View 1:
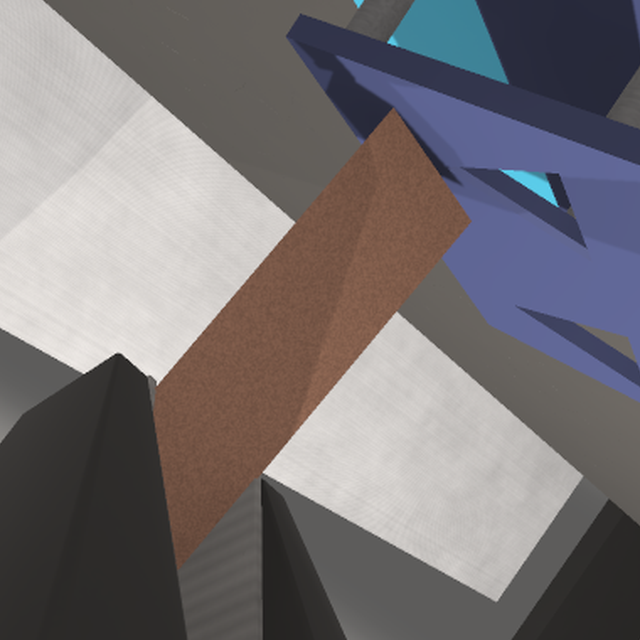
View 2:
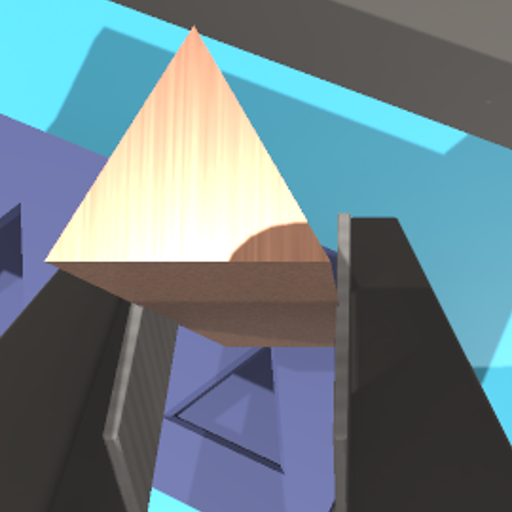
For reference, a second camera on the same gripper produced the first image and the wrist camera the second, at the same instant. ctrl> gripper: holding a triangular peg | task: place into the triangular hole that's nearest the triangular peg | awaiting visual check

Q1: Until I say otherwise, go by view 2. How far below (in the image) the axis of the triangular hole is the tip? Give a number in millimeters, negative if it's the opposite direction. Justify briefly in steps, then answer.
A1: Tip at (286, 311), triangular hole at (239, 407)
Gap along the axis ≈ 1.9 mm
Pushed straight in, it lands at (289, 313)
Its miss has a component of 105.6 px up in the image
Scale that way ≈ 6.44 px/mm
Offset = 105.6 / 6.44 = 16.4 mm
=> -16.4

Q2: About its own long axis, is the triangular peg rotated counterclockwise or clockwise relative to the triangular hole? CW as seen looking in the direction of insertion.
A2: Counterclockwise

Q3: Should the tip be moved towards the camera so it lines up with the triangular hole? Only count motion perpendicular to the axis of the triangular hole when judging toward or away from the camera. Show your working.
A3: View 2: tip at (286, 311), triangular hole at (239, 407)
View 1: tip at (407, 163), triangular hole at (529, 202)
Let g be the gap along the axis, d the offset away from view 2's camera, and s the offset downward in view 2
s ≈ -16.4 mm
In view 2 it looks -4.7 mm out along the axis: 0.28 g + 0.94 d + 0.17 s = -4.7
In view 1 it looks 3.7 mm out along the axis: 0.95 g + 0.26 d - 0.15 s = 3.7
Solving: g = 2.0 mm, d = -2.6 mm
=> No

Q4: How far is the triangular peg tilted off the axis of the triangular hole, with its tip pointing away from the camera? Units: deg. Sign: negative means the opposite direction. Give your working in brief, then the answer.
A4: If it were straight, the triangular peg would be seen about 16° from end-on
It's seen about 7° from end-on
Its rear end leans 16 - 7 = 9° towards the camera, so its tip points away from the camera
=> 9
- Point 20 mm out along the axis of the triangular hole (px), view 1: (433, 344)
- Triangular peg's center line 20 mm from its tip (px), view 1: (306, 283)
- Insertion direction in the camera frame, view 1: [0.55, -0.83, -0.06]
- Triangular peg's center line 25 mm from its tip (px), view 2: (273, 293)
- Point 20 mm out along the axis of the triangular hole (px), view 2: (199, 401)
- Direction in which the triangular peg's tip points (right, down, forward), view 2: [0.00, 0.16, 0.99]
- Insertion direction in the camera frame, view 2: [0.16, 0.20, 0.97]
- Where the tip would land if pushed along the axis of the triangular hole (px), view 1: (415, 151)
